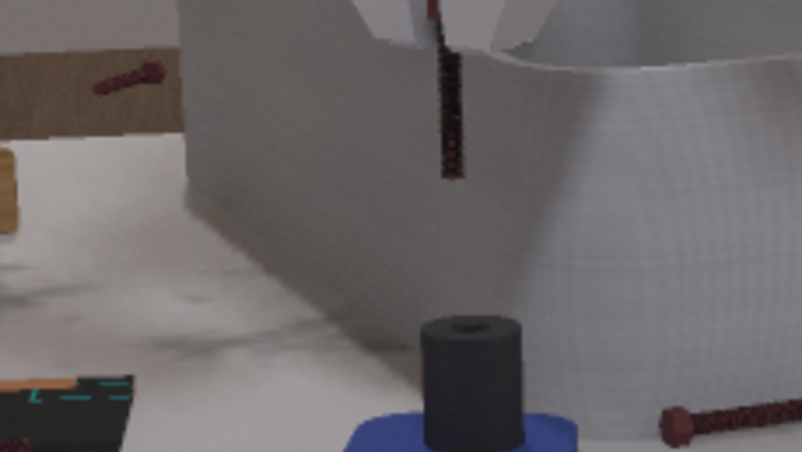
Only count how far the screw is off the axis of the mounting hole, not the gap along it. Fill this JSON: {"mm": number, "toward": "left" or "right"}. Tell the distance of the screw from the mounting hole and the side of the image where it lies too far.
{"mm": 1.6, "toward": "left"}

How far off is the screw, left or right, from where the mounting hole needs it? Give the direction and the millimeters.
1.6 mm left
